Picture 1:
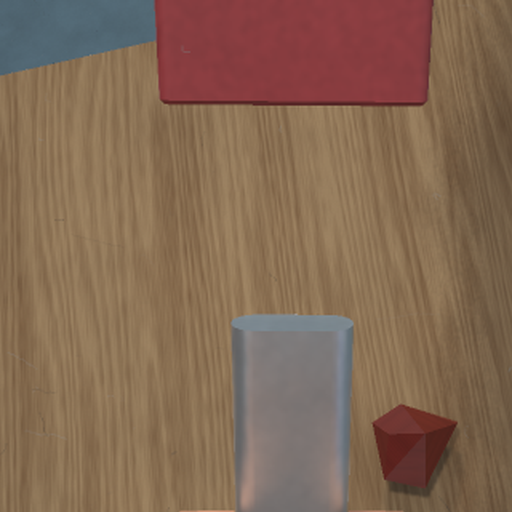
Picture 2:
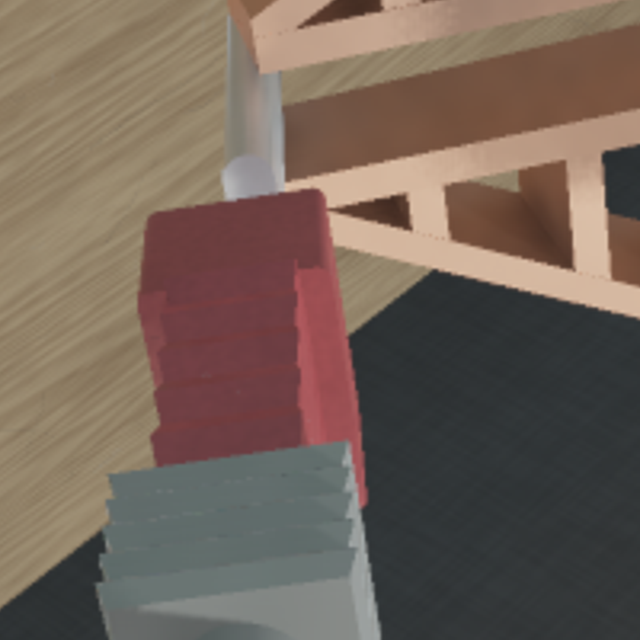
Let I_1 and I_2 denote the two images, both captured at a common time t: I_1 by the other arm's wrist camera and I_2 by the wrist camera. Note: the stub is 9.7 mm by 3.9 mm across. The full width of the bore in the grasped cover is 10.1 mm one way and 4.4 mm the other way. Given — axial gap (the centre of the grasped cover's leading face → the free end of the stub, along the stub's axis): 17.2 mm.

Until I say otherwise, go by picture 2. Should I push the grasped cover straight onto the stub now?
Yes. It's lined up and straight, so slide it straight on.
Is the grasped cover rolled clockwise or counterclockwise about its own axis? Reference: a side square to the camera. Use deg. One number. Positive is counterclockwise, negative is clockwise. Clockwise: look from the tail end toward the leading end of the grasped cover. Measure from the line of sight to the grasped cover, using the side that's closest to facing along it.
9
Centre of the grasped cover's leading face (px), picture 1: (293, 94)
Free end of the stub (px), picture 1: (292, 322)
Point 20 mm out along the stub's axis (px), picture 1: (293, 53)
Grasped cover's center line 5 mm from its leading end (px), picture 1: (293, 19)
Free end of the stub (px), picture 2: (255, 214)
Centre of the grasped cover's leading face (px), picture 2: (255, 317)
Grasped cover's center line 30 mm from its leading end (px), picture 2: (255, 558)
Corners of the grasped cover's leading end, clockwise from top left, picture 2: (143, 211), (323, 184), (360, 416), (191, 440)
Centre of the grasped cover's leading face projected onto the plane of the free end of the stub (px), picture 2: (255, 213)
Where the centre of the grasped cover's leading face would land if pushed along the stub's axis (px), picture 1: (292, 322)
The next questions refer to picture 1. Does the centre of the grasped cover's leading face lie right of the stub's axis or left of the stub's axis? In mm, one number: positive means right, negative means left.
0.0
